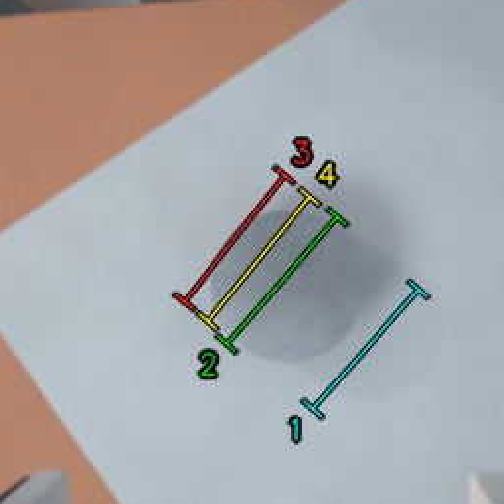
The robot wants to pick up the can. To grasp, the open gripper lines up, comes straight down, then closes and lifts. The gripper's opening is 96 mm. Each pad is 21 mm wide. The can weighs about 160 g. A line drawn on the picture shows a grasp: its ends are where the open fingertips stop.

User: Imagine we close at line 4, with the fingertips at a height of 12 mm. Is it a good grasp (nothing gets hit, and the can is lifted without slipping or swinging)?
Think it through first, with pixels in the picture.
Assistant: Open fingertips: [207, 321] and [309, 196]
Way in: clear.
The fingers overlap it by 23 mm from their tips.
Width at the pads: 80 mm
Once gripped, the pads press on it about 15° from head-on.
Weight: about 160 g
Center of mass: [288, 283], 23 mm horizontally from the middle of where it's gripped
The pads can hold that.
Answer: Yes
